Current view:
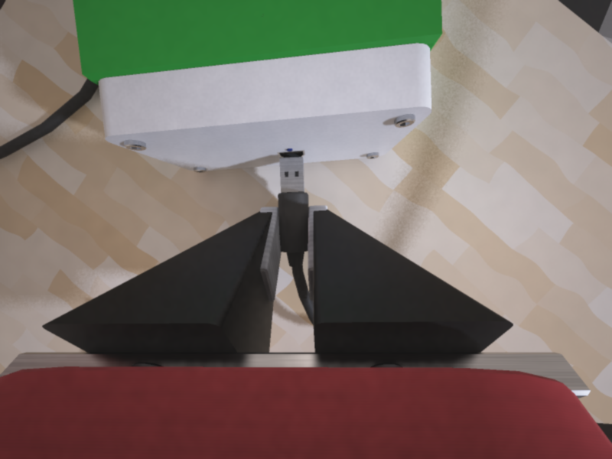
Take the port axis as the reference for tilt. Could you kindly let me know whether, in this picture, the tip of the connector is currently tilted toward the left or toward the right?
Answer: The tip is tilted toward the right.

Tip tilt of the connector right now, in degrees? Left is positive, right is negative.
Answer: -2.0°
